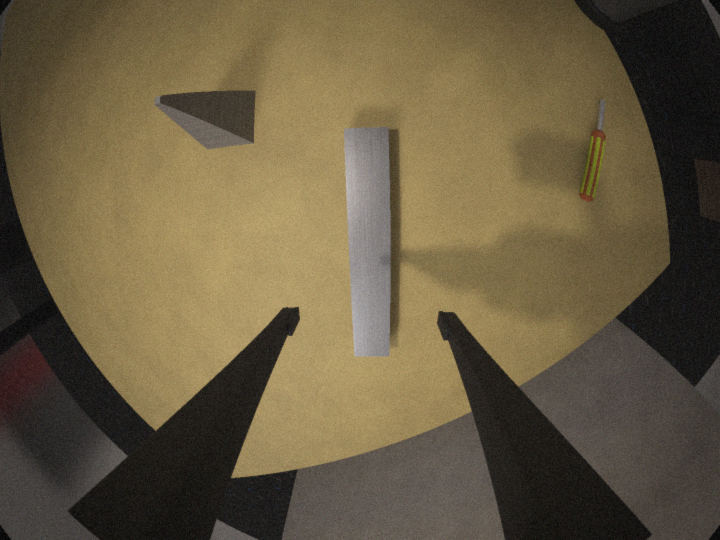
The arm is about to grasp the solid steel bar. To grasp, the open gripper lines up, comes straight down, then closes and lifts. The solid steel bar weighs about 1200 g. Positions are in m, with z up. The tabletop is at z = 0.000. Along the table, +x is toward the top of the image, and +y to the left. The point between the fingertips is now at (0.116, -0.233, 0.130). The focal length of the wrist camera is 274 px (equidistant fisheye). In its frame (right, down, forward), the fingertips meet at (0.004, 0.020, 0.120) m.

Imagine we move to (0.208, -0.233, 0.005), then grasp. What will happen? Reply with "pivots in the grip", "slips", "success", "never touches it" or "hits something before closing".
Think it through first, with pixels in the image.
Open fingertips: (333, 136) and (409, 138)
Their height above the table: 0.005 m
Way in: clear.
The fingers overlap it by 0.018 m from their tips.
Width at the pads: 0.033 m
Once gripped, the pads press on it head-on.
Weight: about 1200 g
Center of mass: (370, 251), 0.096 m horizontally from the middle of where it's gripped
That's more twist than the pads can resist.
Answer: pivots in the grip
